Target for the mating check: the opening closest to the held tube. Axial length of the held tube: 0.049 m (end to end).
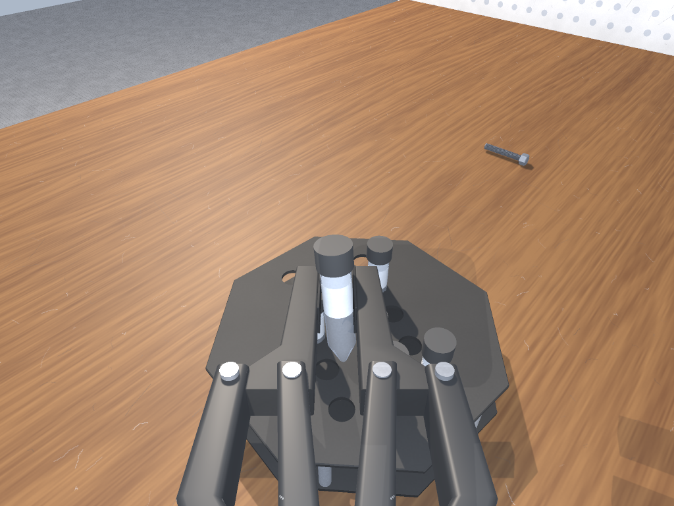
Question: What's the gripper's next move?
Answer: Swing the held tube's tail end 4° right and 8° to the near side, pivoting on its tip. Move the held tube 5 mm to the near side. Then slide it straight in.
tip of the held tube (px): (343, 359)
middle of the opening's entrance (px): (341, 409)
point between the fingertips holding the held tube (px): (336, 278)
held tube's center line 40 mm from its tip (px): (335, 268)
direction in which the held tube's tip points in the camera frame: [0.07, 0.83, 0.55]
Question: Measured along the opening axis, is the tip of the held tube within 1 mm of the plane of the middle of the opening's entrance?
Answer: no
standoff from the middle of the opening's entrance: 26 mm
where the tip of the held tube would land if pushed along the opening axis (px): (342, 398)
